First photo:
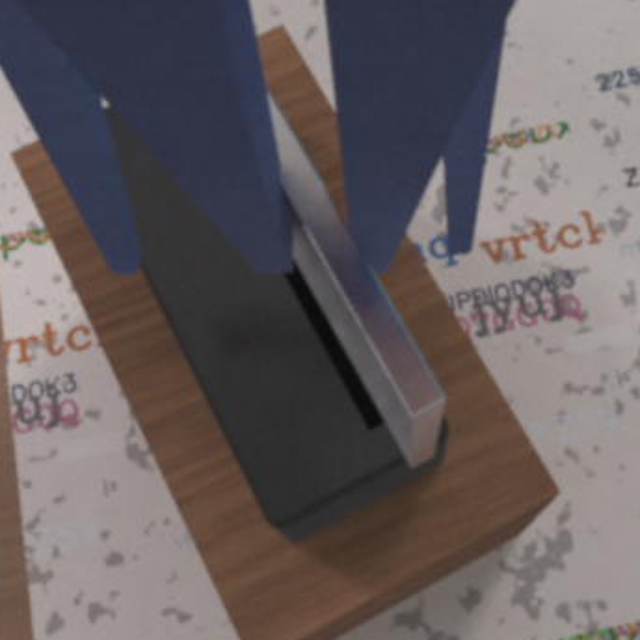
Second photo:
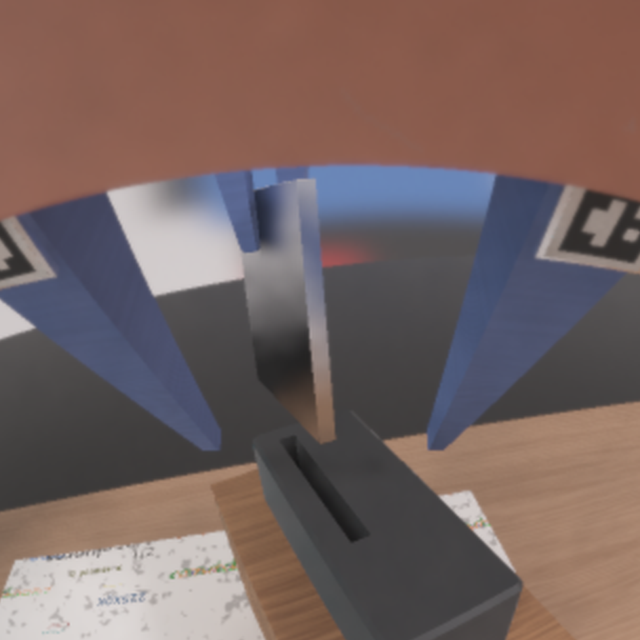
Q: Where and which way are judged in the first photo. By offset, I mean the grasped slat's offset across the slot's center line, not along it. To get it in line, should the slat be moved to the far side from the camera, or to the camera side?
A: To the far side from the camera, 14.3 mm.

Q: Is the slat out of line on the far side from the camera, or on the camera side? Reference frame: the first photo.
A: On the camera side, 14.3 mm.

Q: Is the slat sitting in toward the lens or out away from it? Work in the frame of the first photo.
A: in

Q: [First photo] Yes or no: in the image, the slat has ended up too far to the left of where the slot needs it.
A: No

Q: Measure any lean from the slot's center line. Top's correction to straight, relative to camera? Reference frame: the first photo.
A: 4.6° away from the camera.

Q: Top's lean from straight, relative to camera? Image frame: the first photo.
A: 4.6° toward the camera.

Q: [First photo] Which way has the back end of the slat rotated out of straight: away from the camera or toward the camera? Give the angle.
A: Toward the camera, 4.6°

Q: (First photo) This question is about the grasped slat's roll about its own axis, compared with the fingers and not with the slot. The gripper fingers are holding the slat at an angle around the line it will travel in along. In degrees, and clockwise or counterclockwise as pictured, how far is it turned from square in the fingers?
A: 29.2 degrees, counterclockwise

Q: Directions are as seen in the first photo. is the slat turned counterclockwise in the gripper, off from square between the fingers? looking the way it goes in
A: yes
